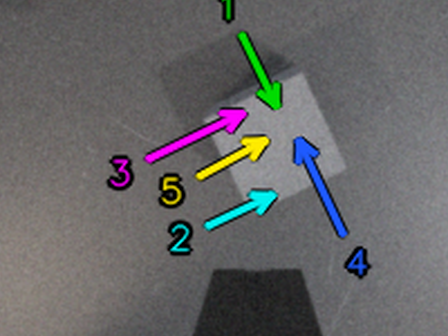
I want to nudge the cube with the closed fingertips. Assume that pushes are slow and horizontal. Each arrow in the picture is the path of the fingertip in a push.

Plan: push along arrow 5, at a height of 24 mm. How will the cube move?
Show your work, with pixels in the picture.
The push goes from [199, 176] to [264, 140].
In the picture, it goes mostly right.
The center of mass is at [274, 134].
The push's line passes through the center of mass.
Pushing right, through the center of mass, slides it with almost no turn.
Answer: It slides along with almost no turn.
